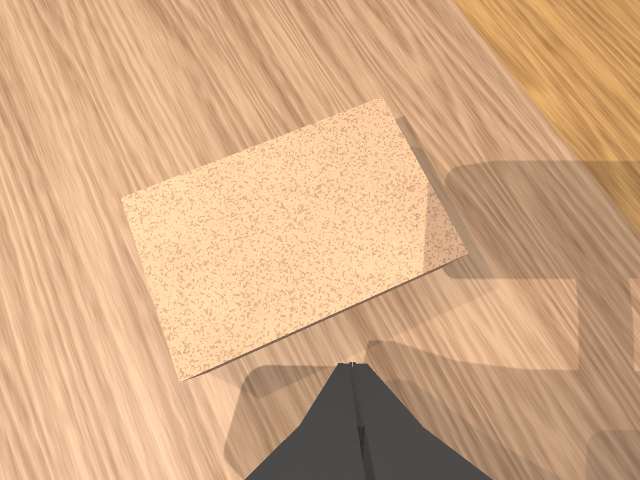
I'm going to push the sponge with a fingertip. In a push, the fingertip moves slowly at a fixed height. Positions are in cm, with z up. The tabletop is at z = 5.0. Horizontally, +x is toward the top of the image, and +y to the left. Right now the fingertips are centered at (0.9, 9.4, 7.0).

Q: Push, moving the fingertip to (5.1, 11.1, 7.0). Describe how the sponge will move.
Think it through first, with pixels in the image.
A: The push goes from (351, 378) to (299, 245).
In the image, it goes mostly up.
The center of mass is at (294, 235). Projected to the push's height, it's at (292, 230).
The push's line passes through the center of mass.
Pushing up, through the center of mass, slides it with almost no turn.
Answer: It slides along with almost no turn.
